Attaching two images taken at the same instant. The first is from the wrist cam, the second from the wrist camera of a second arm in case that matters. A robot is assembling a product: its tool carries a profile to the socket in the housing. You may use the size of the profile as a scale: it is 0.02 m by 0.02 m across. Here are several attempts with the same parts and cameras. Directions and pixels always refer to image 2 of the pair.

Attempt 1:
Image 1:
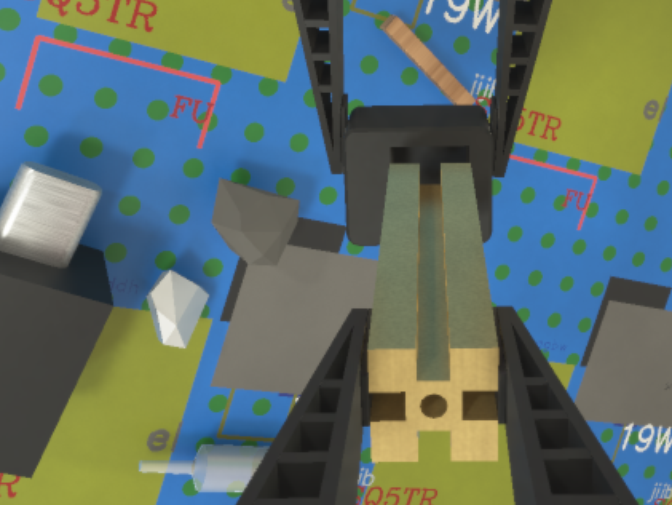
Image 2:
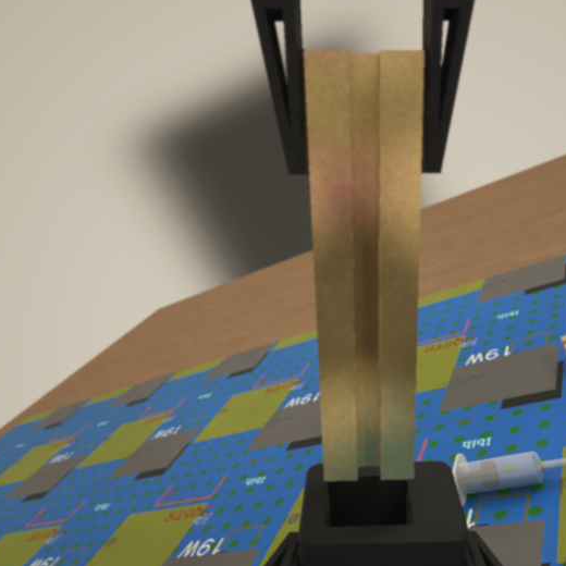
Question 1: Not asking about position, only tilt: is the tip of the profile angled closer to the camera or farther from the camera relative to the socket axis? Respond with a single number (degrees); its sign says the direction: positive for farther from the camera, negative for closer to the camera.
0
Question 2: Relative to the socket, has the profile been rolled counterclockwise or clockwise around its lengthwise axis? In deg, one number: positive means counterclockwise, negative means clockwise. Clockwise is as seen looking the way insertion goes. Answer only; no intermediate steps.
0
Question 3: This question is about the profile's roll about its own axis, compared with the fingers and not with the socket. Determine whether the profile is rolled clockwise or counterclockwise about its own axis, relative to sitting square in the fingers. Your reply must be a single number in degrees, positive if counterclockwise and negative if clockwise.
0
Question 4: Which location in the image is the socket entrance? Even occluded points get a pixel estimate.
(368, 499)
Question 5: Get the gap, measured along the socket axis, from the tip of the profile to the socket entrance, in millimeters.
12.3

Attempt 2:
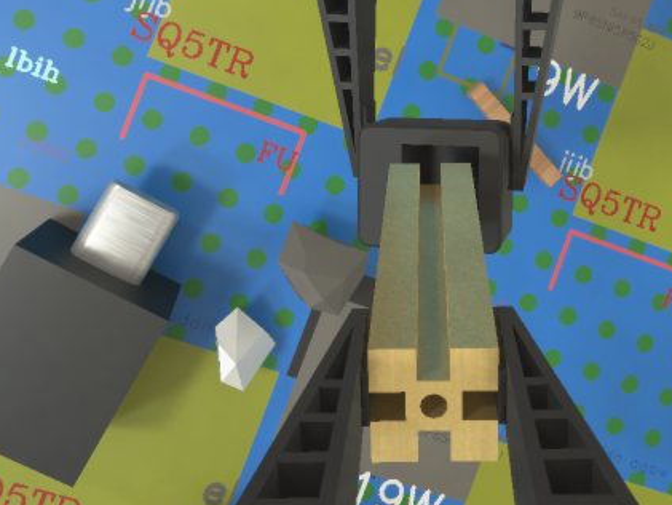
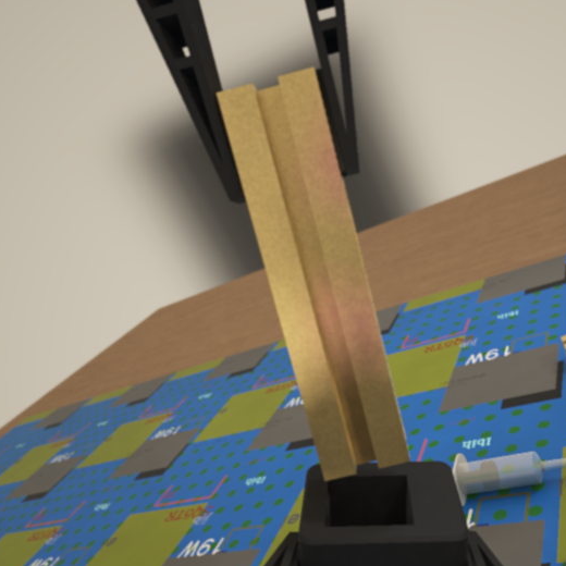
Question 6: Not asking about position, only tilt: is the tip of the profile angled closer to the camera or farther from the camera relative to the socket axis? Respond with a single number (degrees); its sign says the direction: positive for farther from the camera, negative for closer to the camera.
-12
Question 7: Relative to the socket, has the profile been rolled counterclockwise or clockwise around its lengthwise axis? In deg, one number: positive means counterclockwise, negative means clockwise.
0
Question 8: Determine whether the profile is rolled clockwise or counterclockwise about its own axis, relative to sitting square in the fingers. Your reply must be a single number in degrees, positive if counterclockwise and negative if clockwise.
0
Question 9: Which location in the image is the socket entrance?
(368, 499)
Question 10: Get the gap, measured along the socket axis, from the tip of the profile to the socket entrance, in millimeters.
10.9

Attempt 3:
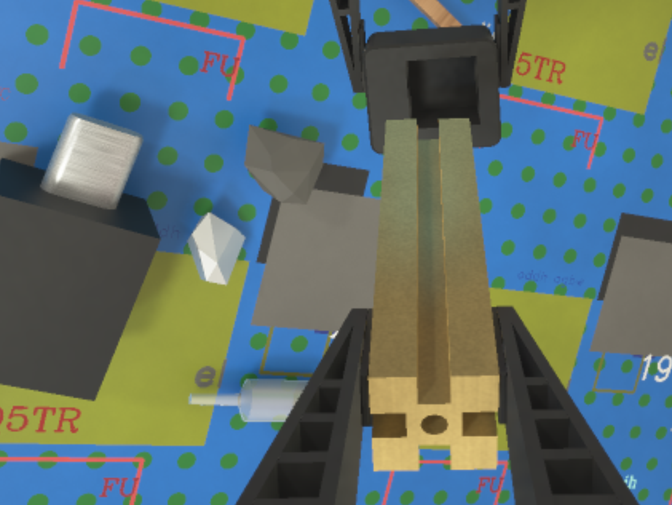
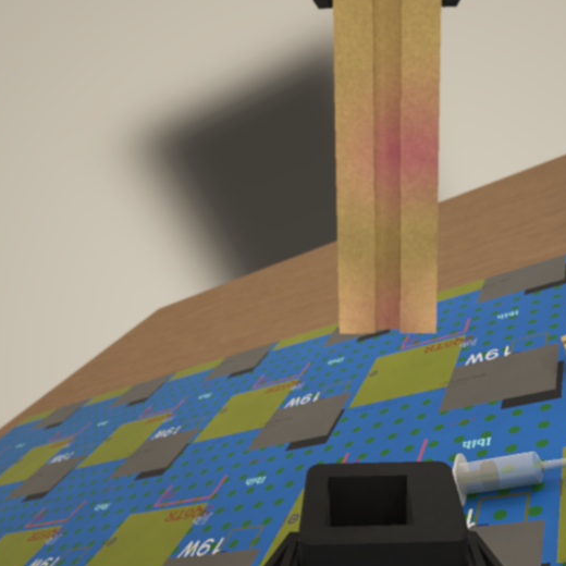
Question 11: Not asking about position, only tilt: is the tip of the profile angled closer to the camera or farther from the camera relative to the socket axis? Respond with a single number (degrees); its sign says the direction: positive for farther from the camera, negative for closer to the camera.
-11
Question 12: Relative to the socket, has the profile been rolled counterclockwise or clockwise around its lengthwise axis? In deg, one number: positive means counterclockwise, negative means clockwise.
-3
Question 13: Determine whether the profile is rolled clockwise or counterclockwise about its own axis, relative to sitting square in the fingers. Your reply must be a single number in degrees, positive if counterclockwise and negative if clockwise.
0
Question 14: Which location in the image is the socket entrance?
(368, 499)
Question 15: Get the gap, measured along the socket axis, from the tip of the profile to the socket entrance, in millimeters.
43.4

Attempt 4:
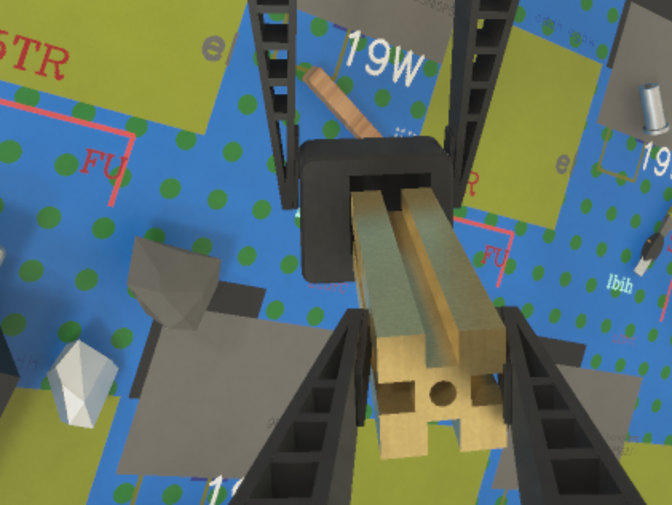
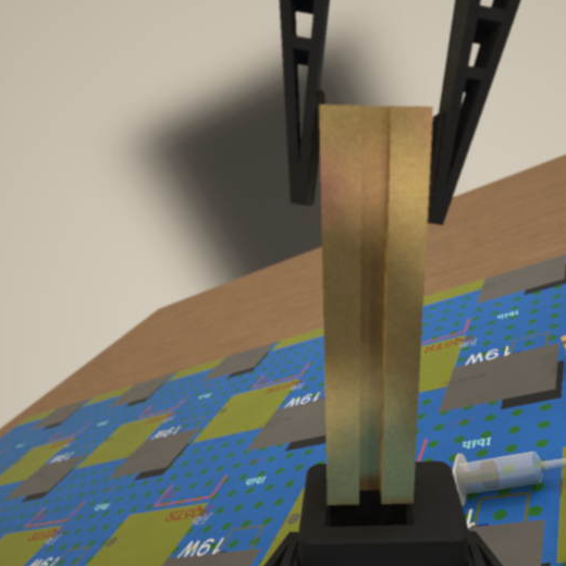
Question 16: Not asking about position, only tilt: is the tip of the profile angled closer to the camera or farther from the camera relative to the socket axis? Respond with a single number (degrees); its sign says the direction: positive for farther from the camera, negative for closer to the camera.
0
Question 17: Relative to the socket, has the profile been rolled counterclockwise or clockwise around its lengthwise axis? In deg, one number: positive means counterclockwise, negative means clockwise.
1
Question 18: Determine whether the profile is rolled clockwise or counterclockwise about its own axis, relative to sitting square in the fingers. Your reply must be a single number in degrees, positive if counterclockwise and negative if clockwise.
0
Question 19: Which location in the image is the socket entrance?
(368, 499)
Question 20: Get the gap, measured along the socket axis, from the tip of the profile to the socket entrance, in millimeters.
4.0

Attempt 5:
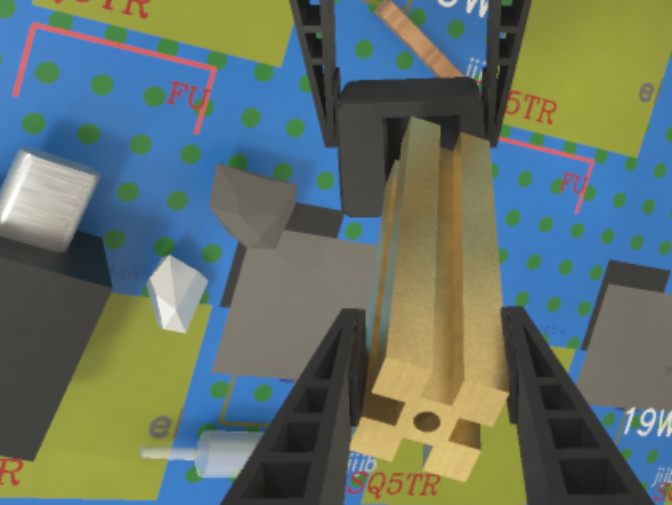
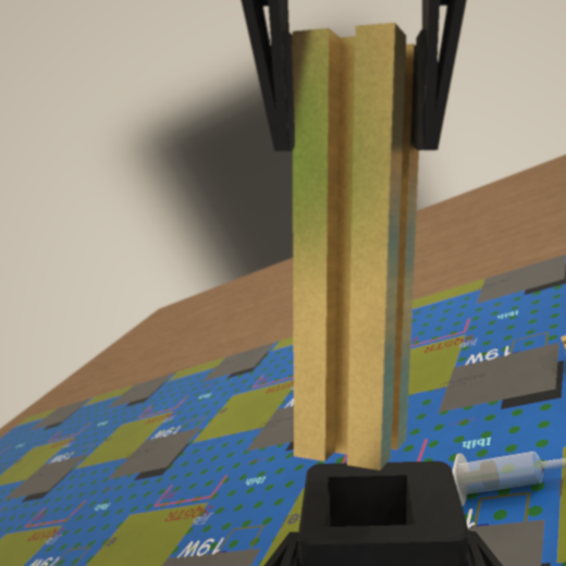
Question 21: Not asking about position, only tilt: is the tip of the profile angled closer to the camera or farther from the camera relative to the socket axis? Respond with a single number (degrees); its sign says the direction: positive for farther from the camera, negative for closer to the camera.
-9
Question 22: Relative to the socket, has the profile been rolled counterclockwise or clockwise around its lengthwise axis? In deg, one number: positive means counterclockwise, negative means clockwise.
-21
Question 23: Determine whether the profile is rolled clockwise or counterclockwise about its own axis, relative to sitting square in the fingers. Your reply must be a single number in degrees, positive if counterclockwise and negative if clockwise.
-20
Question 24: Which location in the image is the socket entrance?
(368, 499)
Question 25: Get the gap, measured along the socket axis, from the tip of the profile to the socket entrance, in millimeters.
16.6
